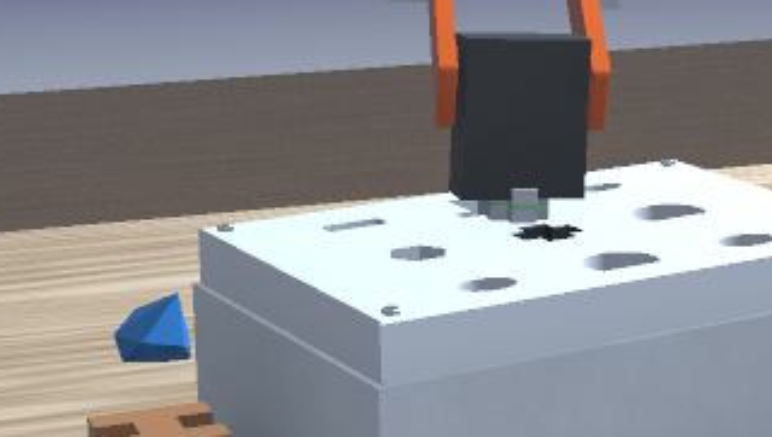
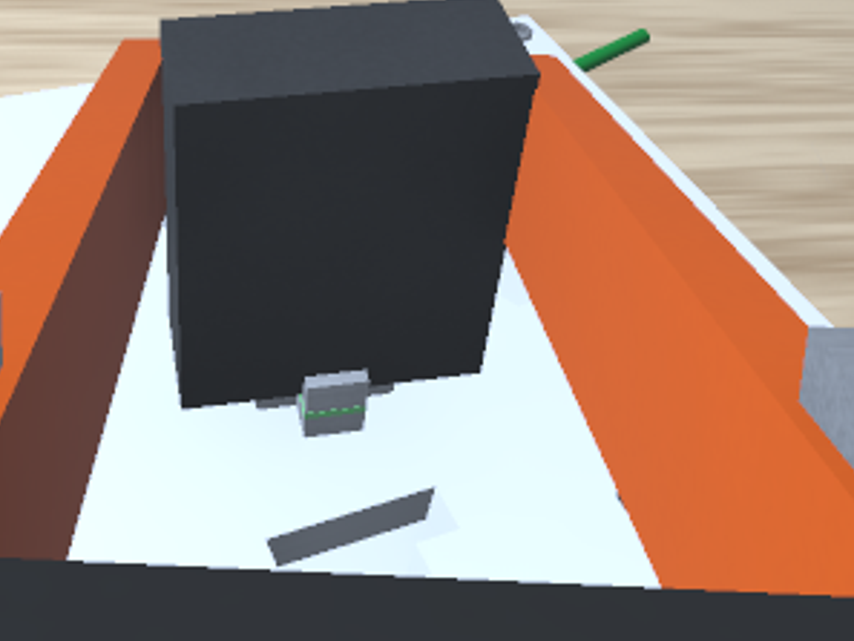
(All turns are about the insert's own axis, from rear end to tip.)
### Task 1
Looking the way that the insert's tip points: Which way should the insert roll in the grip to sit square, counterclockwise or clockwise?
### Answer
clockwise

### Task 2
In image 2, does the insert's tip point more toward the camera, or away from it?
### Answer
away
